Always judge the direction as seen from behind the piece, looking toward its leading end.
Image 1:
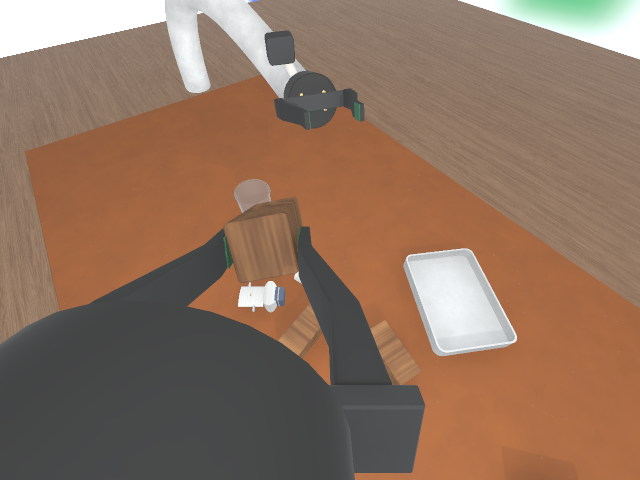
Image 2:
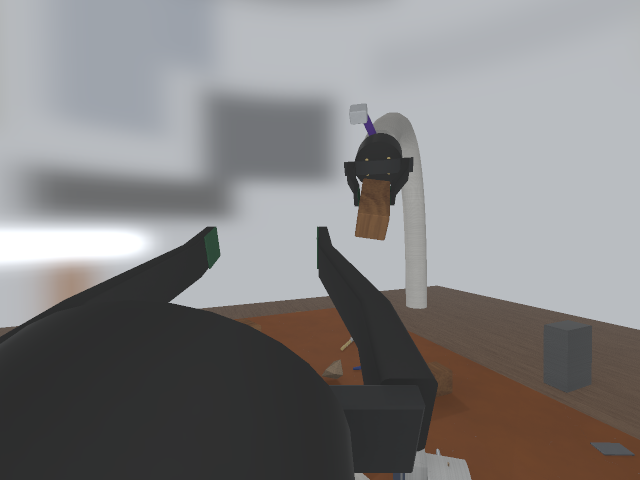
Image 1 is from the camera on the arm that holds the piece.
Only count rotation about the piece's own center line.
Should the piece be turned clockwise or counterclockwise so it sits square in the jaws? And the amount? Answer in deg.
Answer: 10.9° clockwise
